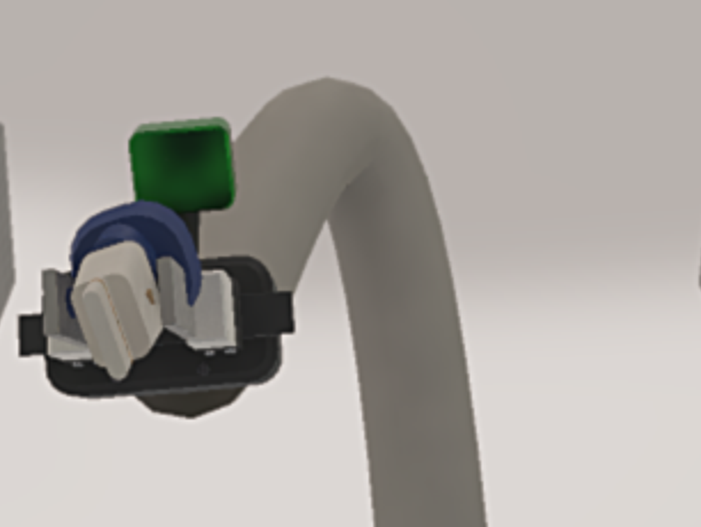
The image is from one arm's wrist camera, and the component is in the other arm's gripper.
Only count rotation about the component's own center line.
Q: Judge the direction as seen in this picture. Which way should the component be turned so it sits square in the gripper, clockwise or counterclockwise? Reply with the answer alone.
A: Clockwise
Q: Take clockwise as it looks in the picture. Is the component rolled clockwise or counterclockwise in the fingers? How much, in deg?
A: 13° counterclockwise
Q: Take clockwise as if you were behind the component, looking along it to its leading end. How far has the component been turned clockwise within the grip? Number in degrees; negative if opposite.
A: 13
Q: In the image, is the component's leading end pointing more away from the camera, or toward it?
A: Toward
